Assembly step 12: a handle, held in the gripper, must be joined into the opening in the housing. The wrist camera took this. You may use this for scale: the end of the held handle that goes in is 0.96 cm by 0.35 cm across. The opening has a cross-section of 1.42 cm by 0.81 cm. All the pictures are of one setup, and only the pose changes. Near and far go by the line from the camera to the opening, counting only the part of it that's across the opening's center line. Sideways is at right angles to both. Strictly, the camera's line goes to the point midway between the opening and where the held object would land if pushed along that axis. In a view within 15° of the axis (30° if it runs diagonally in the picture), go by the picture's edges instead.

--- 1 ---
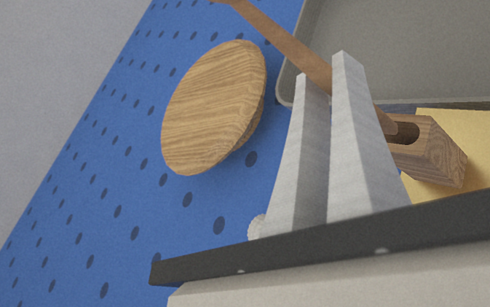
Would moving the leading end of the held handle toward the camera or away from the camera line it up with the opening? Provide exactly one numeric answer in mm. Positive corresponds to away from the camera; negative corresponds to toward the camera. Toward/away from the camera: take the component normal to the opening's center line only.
-0.8

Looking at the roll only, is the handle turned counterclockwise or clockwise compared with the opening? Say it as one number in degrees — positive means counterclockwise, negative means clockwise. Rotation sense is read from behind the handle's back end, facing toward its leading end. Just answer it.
0.0

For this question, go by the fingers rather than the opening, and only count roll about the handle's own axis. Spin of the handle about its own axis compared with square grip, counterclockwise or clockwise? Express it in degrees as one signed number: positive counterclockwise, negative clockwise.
-23.2

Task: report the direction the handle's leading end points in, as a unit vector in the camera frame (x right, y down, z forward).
[0.61, 0.44, 0.66]

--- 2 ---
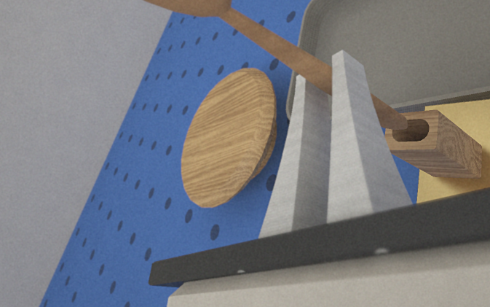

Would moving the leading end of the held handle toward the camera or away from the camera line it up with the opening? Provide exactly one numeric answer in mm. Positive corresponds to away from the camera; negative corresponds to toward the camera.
2.1

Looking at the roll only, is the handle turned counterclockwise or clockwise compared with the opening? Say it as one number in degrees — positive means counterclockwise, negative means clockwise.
0.0

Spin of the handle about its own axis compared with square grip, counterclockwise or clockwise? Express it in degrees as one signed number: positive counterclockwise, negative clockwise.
-16.5

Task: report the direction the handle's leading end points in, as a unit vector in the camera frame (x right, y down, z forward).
[0.69, 0.39, 0.61]
